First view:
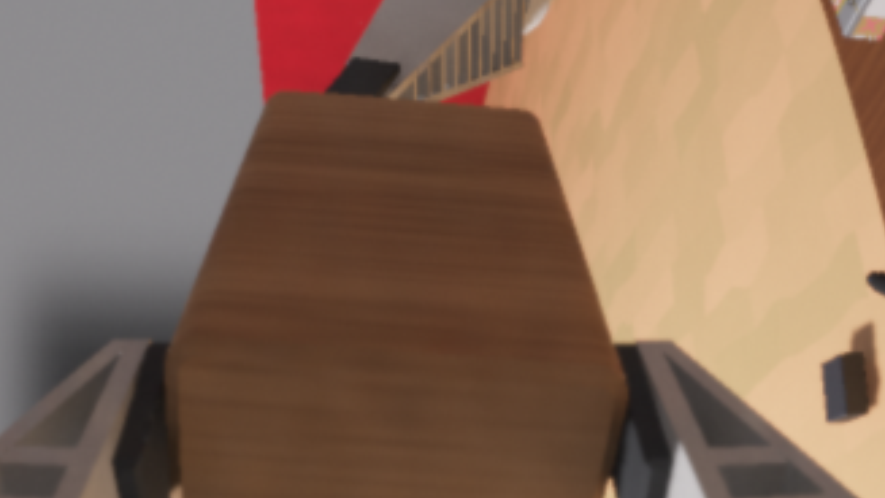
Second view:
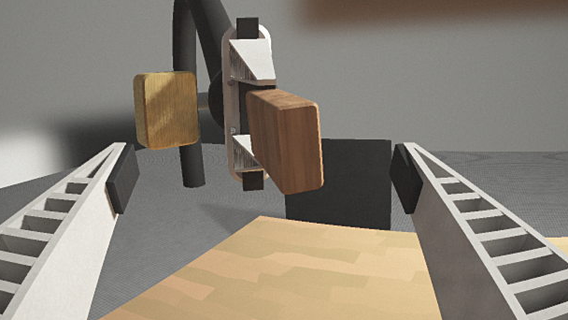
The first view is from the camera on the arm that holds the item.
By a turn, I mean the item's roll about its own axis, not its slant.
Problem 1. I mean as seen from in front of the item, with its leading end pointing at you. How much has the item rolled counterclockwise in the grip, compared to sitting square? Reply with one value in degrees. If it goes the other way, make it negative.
4
